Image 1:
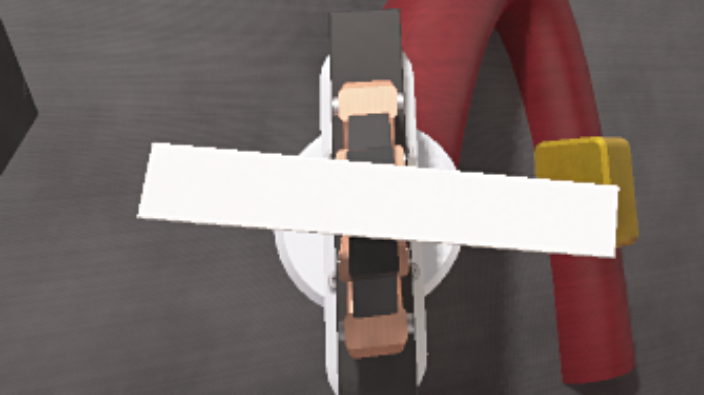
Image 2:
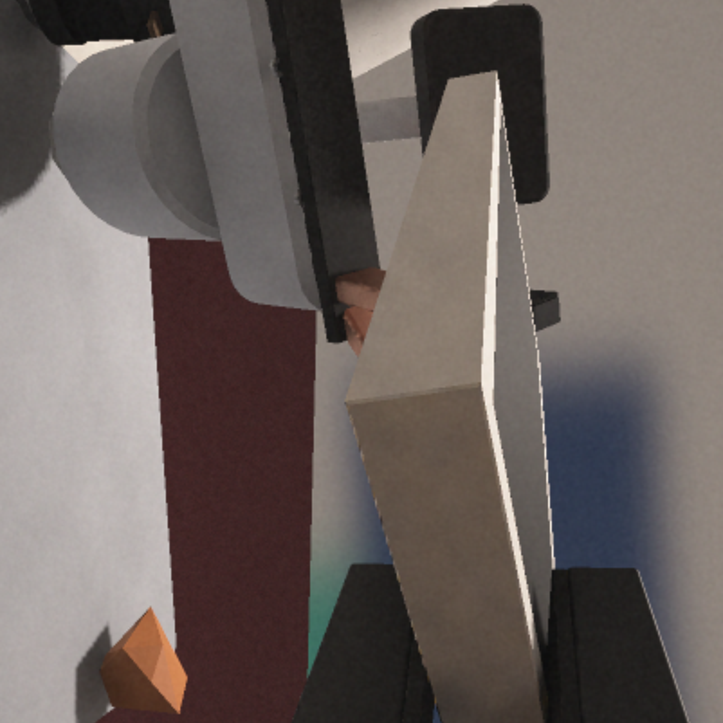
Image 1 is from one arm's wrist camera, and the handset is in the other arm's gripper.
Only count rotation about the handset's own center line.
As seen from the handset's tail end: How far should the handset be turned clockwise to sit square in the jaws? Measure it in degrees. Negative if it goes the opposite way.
10

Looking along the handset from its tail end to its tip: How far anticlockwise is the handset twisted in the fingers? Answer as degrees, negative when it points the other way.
10

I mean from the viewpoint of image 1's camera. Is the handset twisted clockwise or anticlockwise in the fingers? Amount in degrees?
Clockwise, 10°

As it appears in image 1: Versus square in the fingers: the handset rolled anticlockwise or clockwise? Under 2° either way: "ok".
Clockwise
